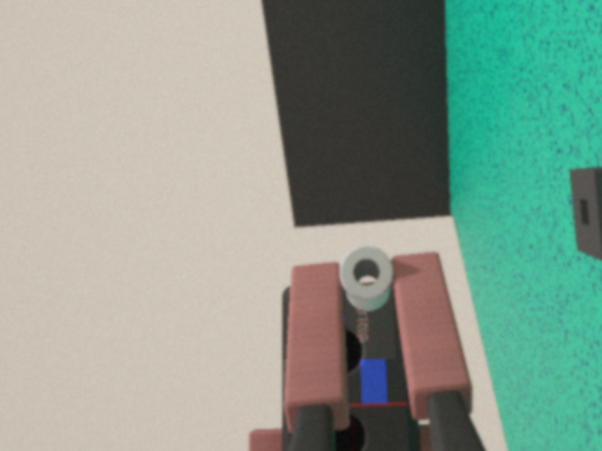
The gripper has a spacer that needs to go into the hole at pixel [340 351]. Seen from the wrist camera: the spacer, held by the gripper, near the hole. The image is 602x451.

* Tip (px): x=367, y=287
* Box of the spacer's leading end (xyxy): [345, 265, 390, 310]
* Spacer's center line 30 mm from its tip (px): x=366, y=272
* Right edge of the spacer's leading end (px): x=390, y=287
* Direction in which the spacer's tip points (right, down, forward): [0.02, 0.33, 0.94]
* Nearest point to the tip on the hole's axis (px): x=331, y=350
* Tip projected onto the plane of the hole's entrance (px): x=373, y=294
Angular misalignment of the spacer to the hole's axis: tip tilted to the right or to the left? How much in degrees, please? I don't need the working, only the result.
Left, 4°
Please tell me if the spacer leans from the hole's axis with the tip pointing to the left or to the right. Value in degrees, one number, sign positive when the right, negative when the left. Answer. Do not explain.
-4
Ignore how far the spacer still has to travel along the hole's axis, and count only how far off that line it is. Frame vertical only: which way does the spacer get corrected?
Toward the bottom
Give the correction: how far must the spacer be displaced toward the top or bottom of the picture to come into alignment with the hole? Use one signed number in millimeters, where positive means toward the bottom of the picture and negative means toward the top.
+14.4 mm
